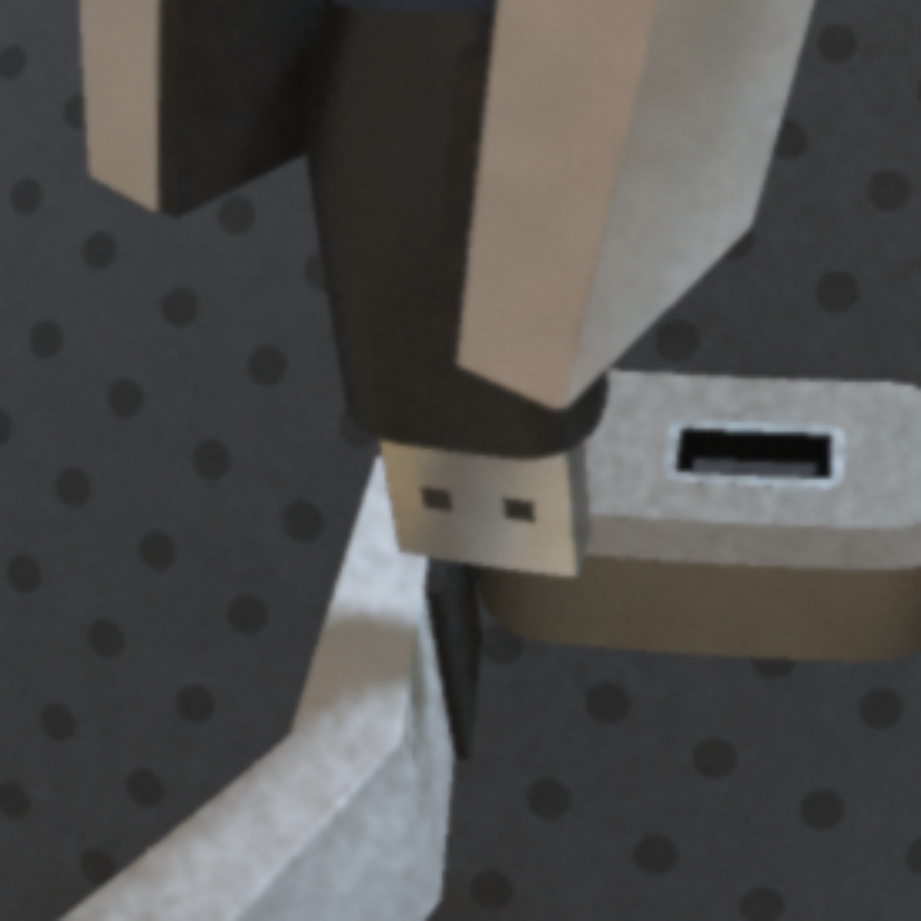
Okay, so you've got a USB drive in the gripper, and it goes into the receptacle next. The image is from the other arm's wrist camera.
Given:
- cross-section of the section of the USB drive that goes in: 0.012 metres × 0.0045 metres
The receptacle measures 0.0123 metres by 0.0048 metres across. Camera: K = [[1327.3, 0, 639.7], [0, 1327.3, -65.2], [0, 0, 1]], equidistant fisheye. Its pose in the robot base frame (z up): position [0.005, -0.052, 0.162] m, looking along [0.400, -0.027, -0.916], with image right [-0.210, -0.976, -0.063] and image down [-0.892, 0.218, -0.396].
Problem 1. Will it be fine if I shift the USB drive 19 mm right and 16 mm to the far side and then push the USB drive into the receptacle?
Not yet. Tilt the USB drive's back end 9° to the near side, pivoting on its leading end. Twist it 3° counterclockwise, as seen from its back end. Then make that move, and push it straight in.
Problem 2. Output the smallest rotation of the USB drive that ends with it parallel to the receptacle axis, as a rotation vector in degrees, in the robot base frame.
[-2, -9, 0]
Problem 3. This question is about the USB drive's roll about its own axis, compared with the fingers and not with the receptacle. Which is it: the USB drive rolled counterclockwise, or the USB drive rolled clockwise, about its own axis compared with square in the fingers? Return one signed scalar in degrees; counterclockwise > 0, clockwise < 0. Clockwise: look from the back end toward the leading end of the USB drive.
18
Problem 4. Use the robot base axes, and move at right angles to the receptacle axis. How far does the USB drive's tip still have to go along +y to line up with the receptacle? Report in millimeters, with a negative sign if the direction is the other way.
-20
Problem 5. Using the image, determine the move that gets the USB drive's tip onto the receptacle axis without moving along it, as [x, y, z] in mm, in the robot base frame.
[9.5, -19.9, -11.3]
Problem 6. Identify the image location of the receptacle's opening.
(755, 453)
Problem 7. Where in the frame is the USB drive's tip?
(495, 545)
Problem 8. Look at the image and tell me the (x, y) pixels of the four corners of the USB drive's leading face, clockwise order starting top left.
(418, 510), (592, 533), (578, 580), (397, 555)
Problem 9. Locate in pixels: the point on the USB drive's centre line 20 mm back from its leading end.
(465, 295)
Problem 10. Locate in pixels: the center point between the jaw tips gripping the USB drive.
(423, 204)
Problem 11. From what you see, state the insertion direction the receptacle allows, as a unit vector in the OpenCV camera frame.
[0.04, 0.89, 0.46]
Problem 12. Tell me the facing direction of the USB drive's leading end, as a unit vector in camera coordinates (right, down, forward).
[0.03, 0.95, 0.31]
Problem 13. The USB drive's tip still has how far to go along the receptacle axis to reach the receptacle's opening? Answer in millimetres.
11 mm
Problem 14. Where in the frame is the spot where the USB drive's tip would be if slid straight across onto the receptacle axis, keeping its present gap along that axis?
(757, 358)
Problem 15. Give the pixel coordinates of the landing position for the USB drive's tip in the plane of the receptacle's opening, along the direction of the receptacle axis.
(512, 633)
